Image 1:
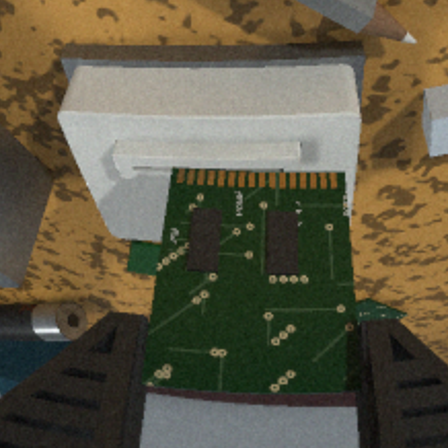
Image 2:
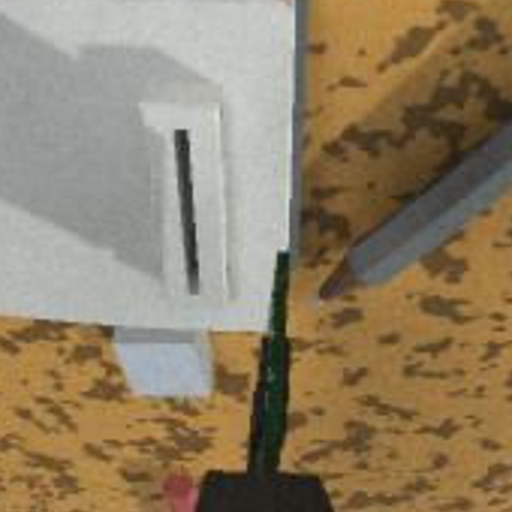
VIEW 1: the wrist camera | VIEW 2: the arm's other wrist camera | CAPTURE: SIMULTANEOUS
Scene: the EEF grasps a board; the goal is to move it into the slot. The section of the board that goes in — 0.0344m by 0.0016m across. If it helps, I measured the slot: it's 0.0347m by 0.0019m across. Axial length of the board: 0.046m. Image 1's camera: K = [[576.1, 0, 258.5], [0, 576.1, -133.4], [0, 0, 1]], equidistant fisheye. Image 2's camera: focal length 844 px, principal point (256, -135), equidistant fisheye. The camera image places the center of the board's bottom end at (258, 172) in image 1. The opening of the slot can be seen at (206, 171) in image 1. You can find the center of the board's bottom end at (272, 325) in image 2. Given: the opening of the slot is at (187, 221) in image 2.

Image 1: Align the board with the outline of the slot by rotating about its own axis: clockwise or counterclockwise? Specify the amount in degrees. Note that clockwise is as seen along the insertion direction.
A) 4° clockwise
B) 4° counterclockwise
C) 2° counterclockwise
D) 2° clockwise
B
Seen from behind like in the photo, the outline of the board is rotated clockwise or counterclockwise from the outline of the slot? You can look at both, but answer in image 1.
clockwise
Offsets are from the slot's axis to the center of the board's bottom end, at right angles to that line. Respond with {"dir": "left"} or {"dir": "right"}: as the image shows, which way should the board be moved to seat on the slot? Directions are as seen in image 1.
{"dir": "left"}
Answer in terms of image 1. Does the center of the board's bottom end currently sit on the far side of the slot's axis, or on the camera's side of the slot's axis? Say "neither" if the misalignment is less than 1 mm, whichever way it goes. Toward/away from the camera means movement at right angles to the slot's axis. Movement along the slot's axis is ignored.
Camera's side
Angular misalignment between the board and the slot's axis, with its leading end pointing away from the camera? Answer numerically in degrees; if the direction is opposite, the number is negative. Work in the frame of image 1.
-3
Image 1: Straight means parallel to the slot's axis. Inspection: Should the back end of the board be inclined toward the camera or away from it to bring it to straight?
The back end should be inclined 3° toward the camera.
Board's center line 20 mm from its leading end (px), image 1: (255, 260)
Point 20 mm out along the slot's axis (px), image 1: (198, 246)
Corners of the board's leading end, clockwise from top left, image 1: (172, 166), (344, 170), (343, 175), (173, 170)
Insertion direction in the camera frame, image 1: [0.02, -0.42, 0.91]
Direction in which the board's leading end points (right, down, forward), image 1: [0.02, -0.46, 0.89]
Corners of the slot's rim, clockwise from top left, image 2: (172, 129), (188, 130), (200, 294), (188, 294)
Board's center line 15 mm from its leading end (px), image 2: (266, 415)
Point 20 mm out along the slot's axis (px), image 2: (175, 340)
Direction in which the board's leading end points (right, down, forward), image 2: [0.06, -0.41, 0.91]
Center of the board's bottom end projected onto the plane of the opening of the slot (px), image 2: (272, 277)
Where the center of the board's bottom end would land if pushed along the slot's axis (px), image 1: (259, 140)
